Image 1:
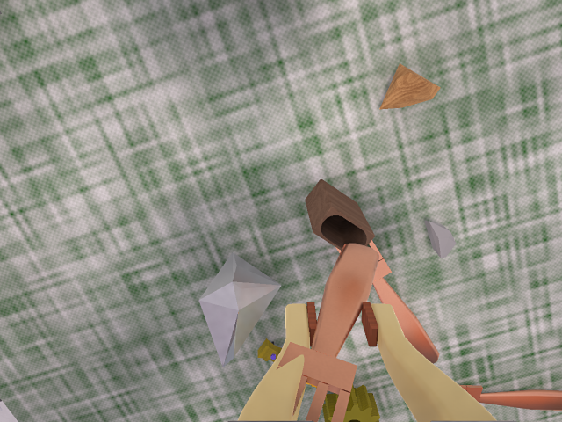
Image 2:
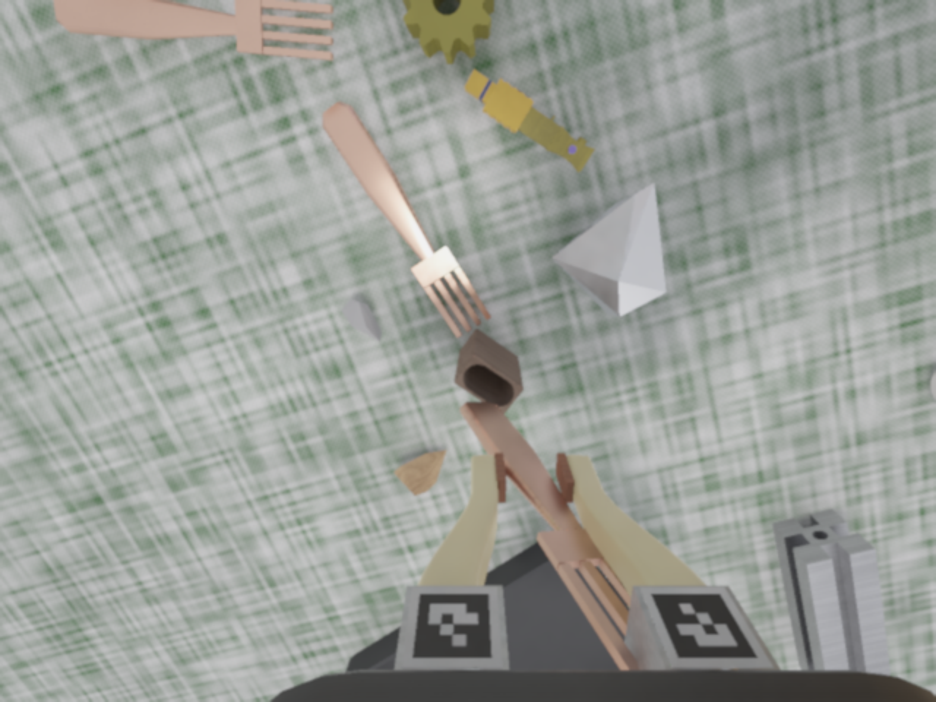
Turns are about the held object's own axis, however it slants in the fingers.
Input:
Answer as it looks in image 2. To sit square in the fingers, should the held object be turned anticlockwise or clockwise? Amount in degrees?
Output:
Anticlockwise, 10 degrees
